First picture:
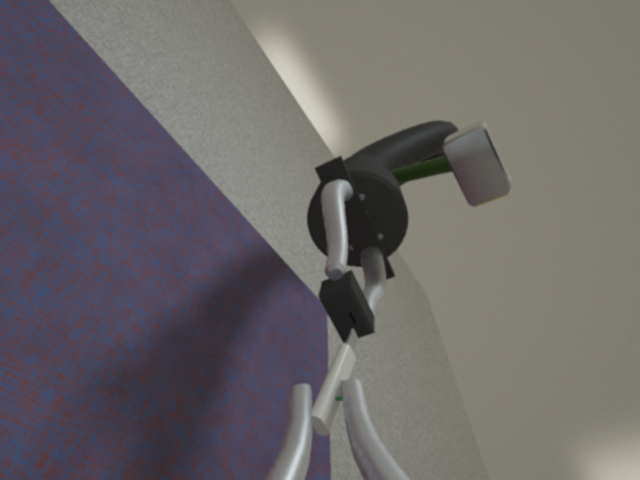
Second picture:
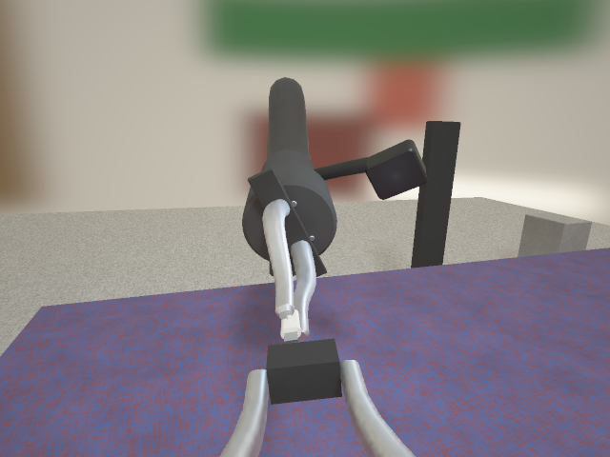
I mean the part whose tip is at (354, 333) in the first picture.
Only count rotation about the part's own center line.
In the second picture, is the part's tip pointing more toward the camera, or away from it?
toward
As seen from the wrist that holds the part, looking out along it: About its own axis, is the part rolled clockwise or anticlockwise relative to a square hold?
anticlockwise
